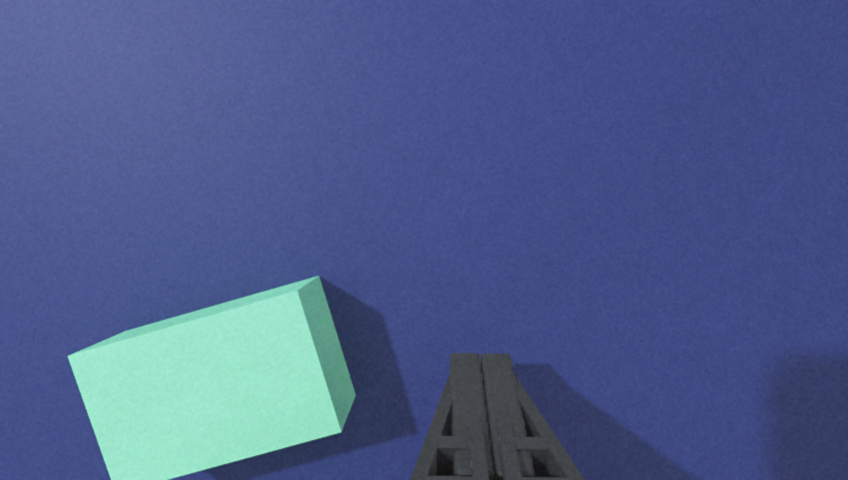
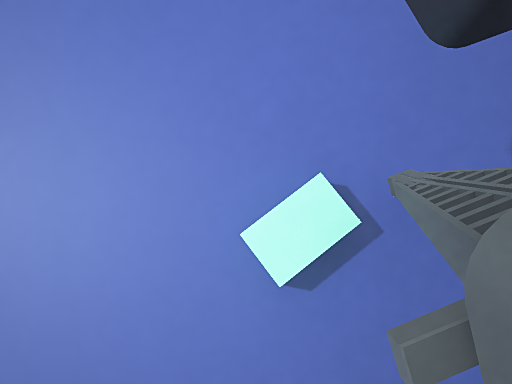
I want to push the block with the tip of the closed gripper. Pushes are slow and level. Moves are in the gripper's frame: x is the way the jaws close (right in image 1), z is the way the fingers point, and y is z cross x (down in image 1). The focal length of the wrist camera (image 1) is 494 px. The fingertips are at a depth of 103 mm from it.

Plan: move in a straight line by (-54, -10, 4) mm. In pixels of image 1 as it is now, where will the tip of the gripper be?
(218, 318)

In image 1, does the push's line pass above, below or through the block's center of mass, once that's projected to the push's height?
Above it

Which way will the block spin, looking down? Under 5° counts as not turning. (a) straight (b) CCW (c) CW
b
